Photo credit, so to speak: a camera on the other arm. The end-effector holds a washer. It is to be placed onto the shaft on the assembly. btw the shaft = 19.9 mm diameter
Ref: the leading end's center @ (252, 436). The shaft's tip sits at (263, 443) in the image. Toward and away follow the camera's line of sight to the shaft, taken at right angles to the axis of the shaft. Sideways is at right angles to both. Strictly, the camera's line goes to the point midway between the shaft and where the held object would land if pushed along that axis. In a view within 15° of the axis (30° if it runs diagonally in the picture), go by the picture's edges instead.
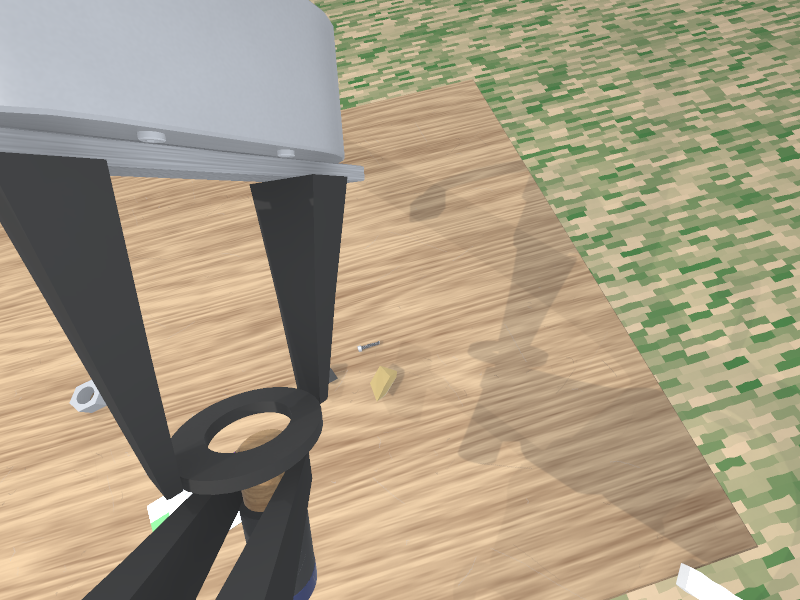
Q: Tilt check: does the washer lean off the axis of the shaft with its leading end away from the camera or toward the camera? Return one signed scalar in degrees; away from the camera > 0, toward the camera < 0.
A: -1
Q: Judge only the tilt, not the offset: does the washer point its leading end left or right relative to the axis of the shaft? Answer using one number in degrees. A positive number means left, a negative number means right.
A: -1
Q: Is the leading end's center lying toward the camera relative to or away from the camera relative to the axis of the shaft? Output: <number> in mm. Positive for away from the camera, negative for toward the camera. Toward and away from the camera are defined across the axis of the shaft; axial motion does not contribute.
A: 4.5
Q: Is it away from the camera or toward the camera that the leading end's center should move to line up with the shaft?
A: toward
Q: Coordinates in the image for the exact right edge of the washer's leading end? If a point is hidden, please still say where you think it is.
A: (320, 413)
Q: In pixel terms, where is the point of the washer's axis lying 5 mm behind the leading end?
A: (249, 424)
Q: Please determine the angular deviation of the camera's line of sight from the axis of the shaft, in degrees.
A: 54
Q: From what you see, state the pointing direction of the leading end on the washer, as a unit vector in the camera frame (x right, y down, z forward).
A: [0.05, 0.96, 0.27]
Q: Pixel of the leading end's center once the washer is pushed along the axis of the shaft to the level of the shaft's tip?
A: (252, 439)
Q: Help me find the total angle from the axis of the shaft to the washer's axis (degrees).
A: 1
